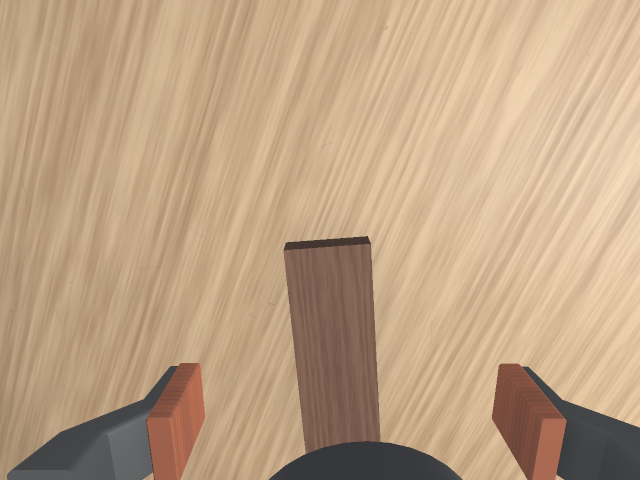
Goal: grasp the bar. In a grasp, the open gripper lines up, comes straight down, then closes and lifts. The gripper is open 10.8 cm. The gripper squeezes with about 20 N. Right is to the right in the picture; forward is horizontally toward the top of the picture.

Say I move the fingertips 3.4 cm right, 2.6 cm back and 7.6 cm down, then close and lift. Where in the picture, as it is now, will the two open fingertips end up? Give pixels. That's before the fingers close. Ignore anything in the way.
(304, 347) and (495, 347)

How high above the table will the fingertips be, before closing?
0.4 cm

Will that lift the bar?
No.
